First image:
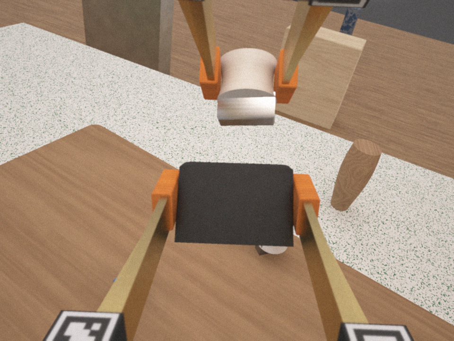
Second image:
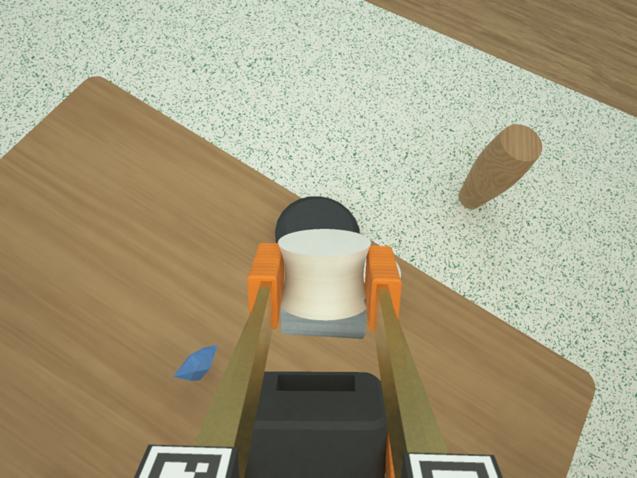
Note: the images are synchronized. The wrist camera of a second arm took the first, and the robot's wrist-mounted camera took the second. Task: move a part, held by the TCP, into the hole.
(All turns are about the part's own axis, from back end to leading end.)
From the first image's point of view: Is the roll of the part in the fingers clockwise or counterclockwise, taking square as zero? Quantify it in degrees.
counterclockwise, 6.4°
